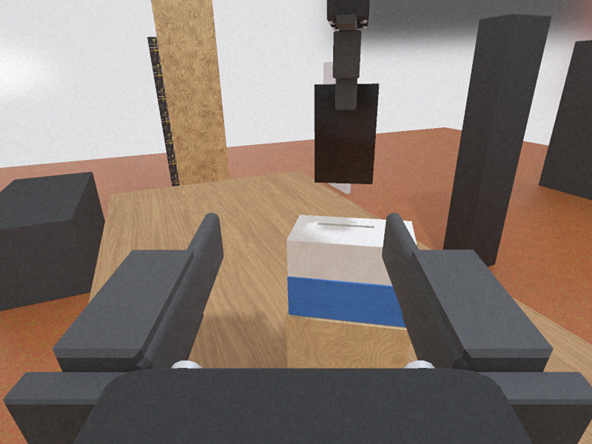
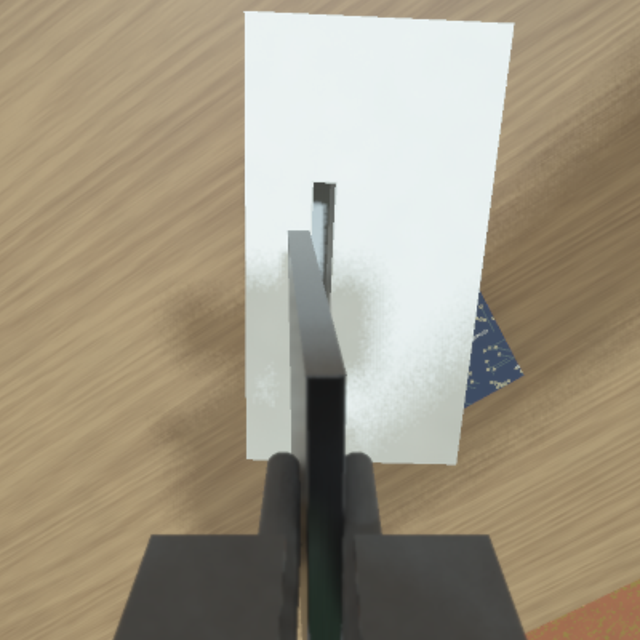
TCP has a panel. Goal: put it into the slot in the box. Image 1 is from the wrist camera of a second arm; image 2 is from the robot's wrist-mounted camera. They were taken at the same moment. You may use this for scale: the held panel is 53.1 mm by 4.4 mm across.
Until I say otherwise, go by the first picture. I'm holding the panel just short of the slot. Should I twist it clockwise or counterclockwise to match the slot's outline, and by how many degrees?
Clockwise, 2 degrees.

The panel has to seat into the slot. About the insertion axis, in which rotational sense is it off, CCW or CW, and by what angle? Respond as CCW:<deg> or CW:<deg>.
CCW:2

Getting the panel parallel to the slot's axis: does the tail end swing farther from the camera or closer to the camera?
Farther

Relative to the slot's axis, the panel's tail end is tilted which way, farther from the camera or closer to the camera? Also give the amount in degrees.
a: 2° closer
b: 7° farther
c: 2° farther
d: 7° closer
a

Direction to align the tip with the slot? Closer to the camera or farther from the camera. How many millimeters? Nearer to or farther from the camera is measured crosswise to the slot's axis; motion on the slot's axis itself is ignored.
Closer, 5.4 mm

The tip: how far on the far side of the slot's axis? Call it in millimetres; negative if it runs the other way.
+5.4

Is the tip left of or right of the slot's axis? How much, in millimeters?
Left, 3.4 mm

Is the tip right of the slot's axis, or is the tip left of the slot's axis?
Left
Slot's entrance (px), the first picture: (345, 225)
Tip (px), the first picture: (343, 182)
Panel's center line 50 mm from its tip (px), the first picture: (345, 127)
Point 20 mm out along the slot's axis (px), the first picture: (346, 205)
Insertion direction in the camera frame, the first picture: [0.01, 0.92, 0.40]
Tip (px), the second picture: (299, 357)
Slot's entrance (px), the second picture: (320, 293)
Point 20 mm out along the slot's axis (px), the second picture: (322, 315)
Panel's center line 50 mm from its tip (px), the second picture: (311, 457)
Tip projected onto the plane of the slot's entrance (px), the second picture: (299, 307)
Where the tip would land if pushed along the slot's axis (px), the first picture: (342, 222)
